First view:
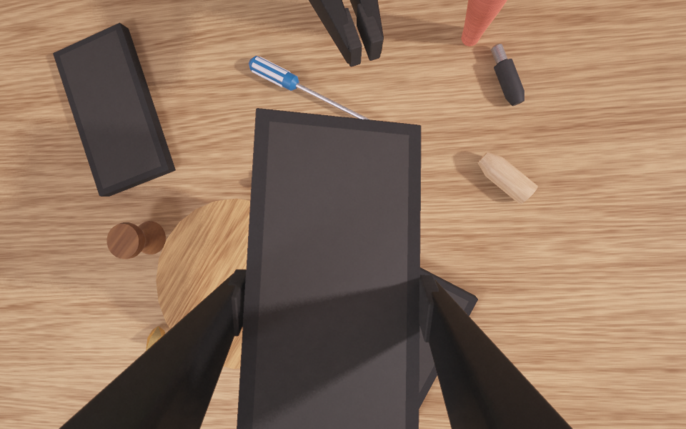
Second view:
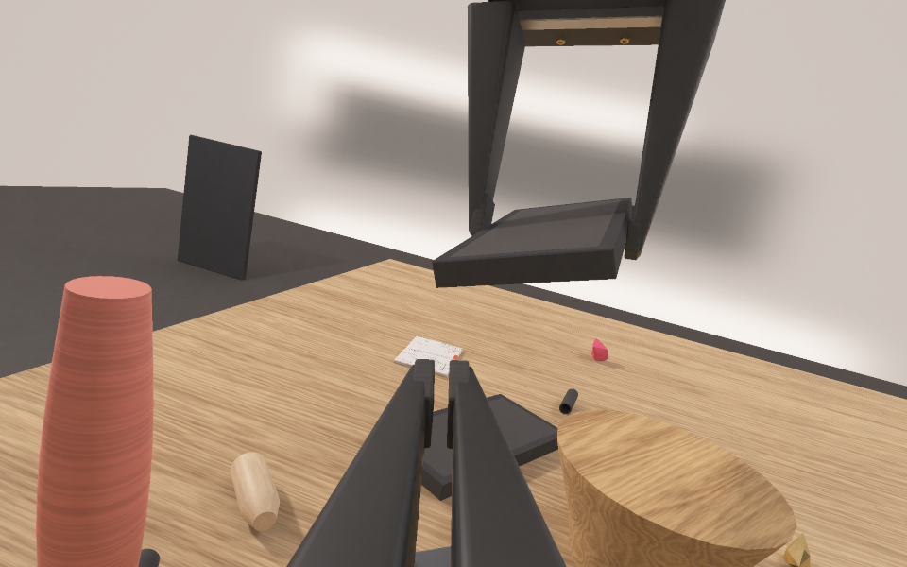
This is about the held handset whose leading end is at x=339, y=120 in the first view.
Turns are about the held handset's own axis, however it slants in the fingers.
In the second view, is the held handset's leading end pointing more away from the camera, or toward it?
toward
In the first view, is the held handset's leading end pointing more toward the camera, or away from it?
away
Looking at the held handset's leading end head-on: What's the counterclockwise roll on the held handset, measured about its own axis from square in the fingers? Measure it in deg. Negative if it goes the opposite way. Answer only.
11.0
